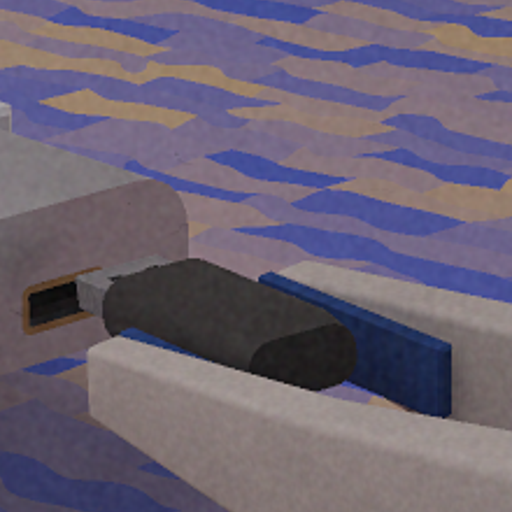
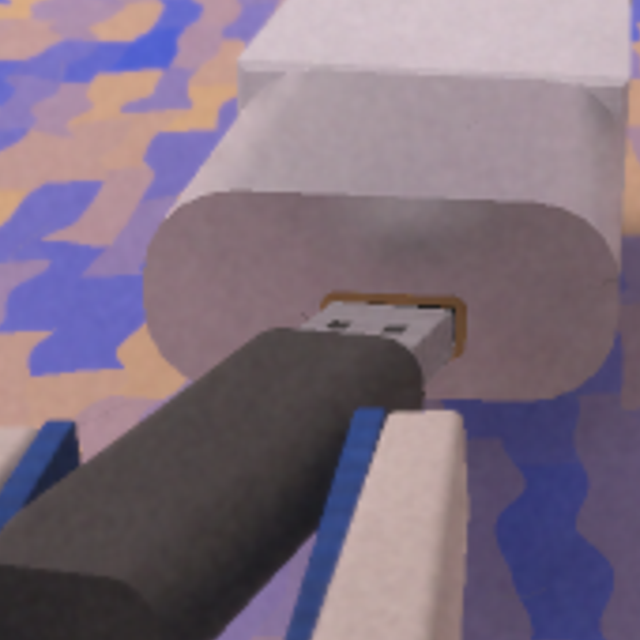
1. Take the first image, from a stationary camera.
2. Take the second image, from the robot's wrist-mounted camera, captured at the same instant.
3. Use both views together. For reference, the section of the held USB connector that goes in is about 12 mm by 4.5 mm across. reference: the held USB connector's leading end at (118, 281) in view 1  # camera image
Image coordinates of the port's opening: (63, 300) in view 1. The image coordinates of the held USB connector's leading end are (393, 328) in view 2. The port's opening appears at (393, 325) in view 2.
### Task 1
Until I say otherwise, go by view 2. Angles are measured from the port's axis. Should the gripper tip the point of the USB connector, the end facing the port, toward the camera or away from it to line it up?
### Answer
Toward the camera
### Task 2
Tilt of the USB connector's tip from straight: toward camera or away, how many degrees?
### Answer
Away, 2°
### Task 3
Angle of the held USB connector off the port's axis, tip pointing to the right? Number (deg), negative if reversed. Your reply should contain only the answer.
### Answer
16
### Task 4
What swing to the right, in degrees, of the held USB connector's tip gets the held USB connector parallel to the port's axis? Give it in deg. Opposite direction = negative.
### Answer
-16
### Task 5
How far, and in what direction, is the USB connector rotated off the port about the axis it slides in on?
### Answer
4 degrees counterclockwise
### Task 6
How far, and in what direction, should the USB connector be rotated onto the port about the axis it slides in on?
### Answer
4 degrees clockwise
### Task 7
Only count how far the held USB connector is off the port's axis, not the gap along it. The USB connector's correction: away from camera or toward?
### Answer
Away from the camera.
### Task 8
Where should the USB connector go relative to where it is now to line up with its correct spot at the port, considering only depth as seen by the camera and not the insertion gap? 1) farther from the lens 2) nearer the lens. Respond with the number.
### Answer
1
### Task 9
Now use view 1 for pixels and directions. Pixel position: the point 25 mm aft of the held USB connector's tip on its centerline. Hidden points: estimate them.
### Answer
(205, 320)
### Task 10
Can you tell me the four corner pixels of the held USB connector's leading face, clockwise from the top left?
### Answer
(74, 276), (156, 253), (161, 286), (79, 309)
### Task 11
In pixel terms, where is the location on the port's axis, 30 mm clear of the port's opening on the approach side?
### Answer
(218, 357)
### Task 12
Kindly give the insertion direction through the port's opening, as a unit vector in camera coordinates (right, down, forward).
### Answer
[-0.60, -0.29, 0.75]
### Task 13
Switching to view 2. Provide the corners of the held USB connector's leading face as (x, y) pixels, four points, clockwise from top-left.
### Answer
(332, 300), (453, 309), (454, 356), (333, 347)
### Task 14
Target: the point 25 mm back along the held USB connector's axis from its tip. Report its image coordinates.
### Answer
(259, 447)
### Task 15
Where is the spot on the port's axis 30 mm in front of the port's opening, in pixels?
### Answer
(336, 506)
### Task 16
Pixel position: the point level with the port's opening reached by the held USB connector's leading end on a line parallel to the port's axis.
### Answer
(407, 282)
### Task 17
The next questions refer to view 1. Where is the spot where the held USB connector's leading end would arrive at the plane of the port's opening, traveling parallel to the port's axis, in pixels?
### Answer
(70, 264)
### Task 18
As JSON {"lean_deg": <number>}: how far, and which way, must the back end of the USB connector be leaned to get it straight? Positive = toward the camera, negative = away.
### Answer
{"lean_deg": -16}
